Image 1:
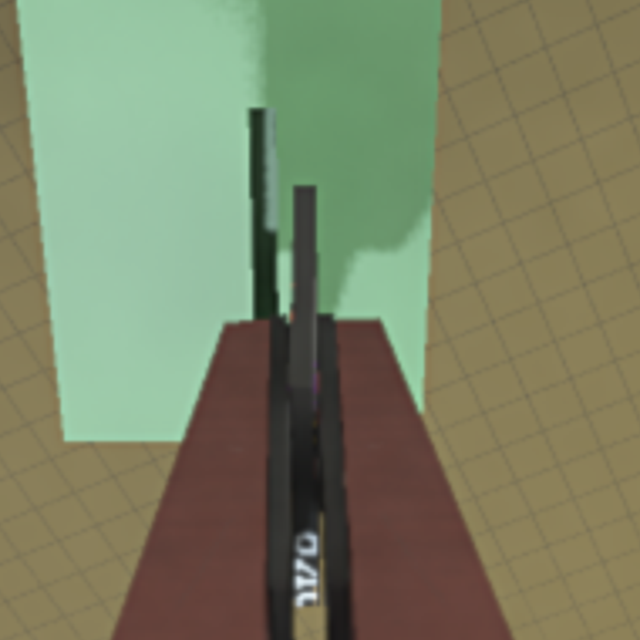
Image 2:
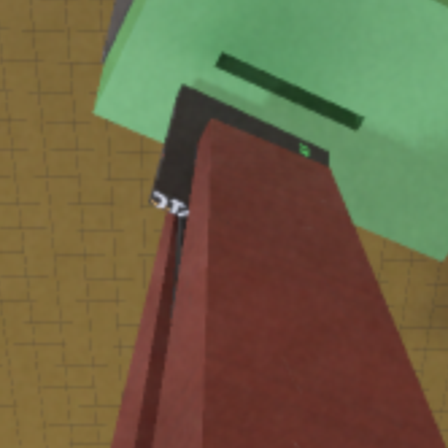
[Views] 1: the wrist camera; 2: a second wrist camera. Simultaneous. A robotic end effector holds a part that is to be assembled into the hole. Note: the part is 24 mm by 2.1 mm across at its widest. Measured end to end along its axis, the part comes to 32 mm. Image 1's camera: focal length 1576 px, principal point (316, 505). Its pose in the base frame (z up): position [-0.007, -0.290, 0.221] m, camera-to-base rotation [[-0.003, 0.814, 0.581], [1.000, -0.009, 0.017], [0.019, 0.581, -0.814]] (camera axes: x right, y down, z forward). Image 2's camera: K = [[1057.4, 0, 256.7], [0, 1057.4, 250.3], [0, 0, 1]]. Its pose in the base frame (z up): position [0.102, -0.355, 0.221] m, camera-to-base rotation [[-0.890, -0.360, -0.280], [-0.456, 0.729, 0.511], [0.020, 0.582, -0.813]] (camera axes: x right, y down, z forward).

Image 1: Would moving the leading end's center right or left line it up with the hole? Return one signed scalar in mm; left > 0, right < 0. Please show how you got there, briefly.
Leading end at (307, 293), hole at (264, 226)
Gap along the axis ≈ 6.1 mm
Pushed straight in, it lands at (306, 265)
Its miss has a component of 42.0 px right
Scale that way ≈ 9.95 px/mm
Offset = 42.0 / 9.95 = 4.2 mm
Final answer: +4.2

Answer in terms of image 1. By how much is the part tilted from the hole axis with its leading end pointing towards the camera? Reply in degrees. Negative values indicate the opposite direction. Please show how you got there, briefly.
If it were straight, the part would be seen about 28° from end-on
It's seen about 33° from end-on
Its back end leans 33 - 28 = 5° farther from the camera, so its leading end points closer to the camera
Final answer: +5

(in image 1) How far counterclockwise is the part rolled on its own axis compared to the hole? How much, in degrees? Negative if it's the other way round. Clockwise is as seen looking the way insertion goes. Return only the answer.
+1

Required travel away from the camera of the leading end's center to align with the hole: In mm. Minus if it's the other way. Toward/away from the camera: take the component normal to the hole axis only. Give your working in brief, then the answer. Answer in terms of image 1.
Image 1: leading end at (307, 293), hole at (264, 226)
Image 2: leading end at (253, 122), hole at (291, 92)
Let g be the gap along the axis, d the offset away from image 1's camera, and s the offset to the right in image 1
s ≈ 4.2 mm
In image 1 it looks 6.4 mm out along the axis: 0.43 g + 0.9 d - 0.03 s = 6.4
In image 2 it looks 3.8 mm out along the axis: 0.46 g - 0.49 d + 0.74 s = 3.8
Solving: g = 6.1 mm, d = 4.3 mm
Final answer: -4.3

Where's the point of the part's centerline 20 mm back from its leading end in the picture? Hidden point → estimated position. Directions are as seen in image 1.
(306, 416)

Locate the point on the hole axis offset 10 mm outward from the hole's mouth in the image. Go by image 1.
(263, 272)

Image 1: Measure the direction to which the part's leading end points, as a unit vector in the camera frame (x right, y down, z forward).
[0.00, -0.65, 0.76]

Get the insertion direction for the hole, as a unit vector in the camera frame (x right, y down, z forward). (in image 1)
[-0.02, -0.58, 0.81]

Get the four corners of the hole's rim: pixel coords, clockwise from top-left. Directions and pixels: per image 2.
(221, 51), (365, 117), (356, 131), (213, 66)

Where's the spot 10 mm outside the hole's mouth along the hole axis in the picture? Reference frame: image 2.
(294, 124)

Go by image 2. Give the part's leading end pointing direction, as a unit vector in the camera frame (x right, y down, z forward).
[0.04, -0.53, 0.84]

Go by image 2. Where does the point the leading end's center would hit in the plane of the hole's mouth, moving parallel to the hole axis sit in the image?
(253, 103)

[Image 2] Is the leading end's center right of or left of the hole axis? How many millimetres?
5.9 mm left

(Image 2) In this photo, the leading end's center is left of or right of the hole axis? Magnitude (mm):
5.9 mm left
